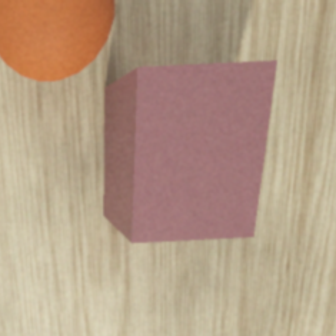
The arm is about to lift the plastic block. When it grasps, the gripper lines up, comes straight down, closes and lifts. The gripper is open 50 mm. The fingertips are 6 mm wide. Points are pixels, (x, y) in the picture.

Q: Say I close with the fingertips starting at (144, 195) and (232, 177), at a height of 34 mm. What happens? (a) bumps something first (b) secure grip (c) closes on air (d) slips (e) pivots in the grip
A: a
